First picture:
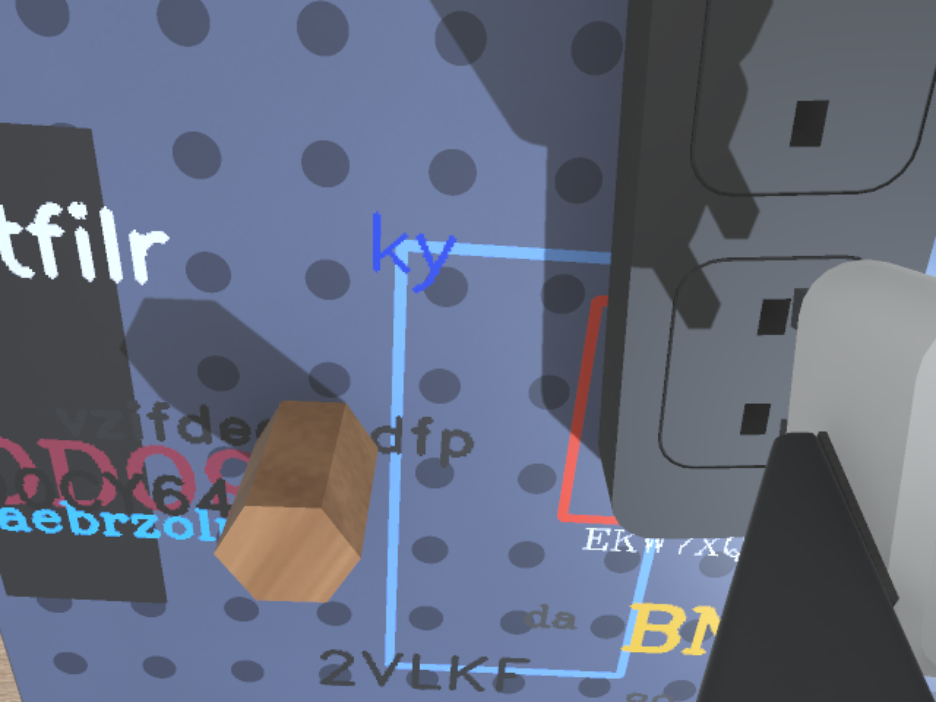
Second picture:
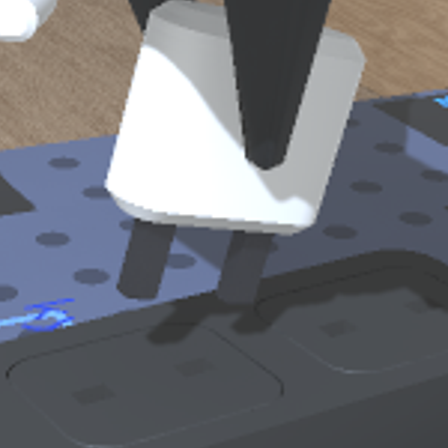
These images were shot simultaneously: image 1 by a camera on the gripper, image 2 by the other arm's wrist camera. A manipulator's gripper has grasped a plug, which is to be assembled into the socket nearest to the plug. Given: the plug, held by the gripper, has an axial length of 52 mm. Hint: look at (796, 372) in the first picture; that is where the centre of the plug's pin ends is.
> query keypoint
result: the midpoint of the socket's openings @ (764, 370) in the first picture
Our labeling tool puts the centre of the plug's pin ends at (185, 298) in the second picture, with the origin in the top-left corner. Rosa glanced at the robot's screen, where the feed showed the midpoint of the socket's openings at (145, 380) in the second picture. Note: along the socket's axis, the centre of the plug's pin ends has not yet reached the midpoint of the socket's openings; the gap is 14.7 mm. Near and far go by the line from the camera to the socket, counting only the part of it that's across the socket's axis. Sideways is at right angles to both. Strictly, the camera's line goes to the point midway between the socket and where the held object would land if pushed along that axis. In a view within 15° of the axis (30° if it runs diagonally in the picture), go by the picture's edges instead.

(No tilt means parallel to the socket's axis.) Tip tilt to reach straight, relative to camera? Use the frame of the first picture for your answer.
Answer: 12° toward the camera.

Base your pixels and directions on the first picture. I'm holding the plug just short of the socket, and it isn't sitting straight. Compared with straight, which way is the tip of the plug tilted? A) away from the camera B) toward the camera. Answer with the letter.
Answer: A

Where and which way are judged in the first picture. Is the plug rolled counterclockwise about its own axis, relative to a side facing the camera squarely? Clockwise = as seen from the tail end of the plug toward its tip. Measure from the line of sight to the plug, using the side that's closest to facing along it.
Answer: Yes

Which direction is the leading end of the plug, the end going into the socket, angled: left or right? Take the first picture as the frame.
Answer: left

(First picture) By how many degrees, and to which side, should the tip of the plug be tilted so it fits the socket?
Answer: 9° to the right

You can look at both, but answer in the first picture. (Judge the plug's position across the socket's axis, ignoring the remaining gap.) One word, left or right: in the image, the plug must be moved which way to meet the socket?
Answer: left

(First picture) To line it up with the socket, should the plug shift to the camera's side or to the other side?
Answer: the other side

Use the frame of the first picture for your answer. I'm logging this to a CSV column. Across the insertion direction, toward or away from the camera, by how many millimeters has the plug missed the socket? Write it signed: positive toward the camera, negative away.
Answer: 7
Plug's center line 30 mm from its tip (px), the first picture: (887, 438)
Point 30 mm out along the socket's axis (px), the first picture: (825, 472)
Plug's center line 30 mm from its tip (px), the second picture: (230, 142)
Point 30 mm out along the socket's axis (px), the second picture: (150, 231)
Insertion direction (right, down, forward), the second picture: [-0.03, 0.87, 0.49]
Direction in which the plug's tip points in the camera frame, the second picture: [-0.25, 0.90, 0.36]
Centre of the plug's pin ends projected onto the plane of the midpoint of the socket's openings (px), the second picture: (181, 368)
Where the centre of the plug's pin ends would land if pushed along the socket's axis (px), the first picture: (768, 329)

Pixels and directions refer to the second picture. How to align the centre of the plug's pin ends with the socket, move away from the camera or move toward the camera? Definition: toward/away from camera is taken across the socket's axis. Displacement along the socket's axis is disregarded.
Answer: Toward

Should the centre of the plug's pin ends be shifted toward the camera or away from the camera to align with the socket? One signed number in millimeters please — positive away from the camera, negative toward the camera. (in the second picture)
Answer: -5

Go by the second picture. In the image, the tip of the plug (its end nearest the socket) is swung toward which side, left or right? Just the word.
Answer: left

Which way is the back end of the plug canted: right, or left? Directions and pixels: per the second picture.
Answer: It's canted right.
